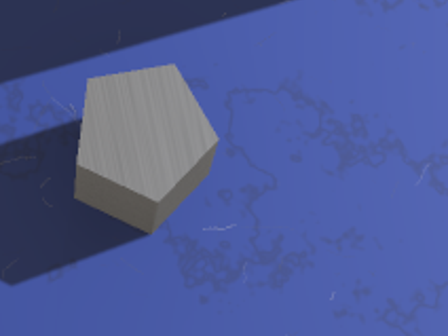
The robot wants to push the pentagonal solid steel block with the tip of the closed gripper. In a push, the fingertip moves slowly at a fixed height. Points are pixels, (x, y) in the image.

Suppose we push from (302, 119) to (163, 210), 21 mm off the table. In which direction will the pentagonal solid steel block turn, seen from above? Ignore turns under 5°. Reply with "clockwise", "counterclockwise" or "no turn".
clockwise
